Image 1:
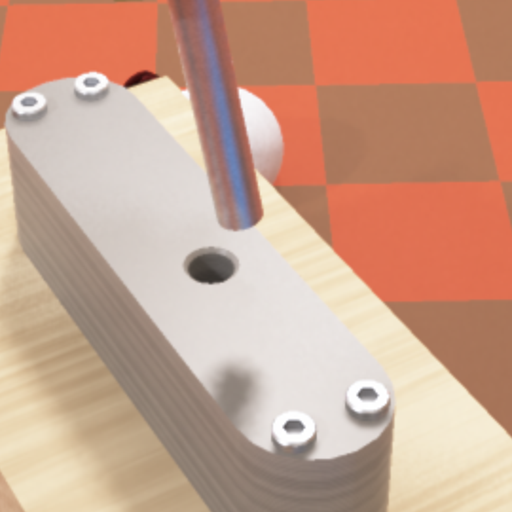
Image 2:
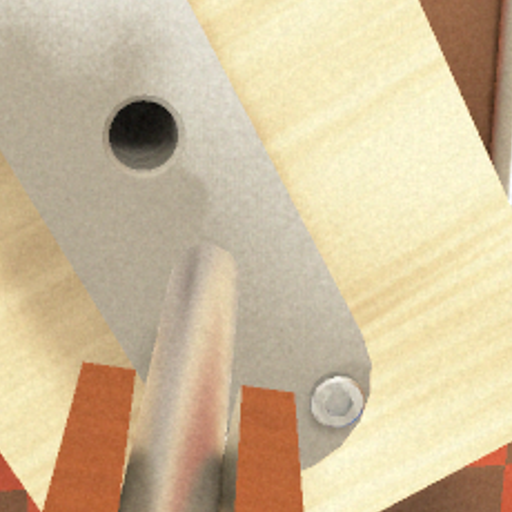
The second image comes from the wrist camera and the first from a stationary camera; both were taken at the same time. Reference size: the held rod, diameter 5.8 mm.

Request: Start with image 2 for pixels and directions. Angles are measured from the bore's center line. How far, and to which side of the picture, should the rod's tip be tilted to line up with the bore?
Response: 8° to the left
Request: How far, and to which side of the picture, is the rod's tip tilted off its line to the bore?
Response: 8° to the right
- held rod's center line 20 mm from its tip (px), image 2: (192, 358)
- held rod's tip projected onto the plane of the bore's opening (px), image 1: (241, 306)
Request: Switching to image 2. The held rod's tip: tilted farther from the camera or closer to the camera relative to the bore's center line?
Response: farther
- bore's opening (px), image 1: (211, 265)
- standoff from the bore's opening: 15.0 mm
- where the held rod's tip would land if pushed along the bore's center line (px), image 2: (186, 225)
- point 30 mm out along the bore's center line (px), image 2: (179, 237)
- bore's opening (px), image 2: (144, 137)
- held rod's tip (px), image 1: (240, 215)
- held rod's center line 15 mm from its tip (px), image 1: (218, 116)
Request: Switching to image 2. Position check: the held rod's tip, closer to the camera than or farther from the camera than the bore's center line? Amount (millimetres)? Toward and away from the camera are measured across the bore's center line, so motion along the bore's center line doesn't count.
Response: 8.9 mm farther
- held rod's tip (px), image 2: (205, 278)
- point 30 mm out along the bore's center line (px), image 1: (207, 78)
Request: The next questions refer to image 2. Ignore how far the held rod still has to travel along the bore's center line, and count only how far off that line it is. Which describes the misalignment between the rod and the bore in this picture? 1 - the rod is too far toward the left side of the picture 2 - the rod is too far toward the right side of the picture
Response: 2
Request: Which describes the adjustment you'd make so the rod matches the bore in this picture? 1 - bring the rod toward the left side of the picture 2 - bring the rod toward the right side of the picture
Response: 1
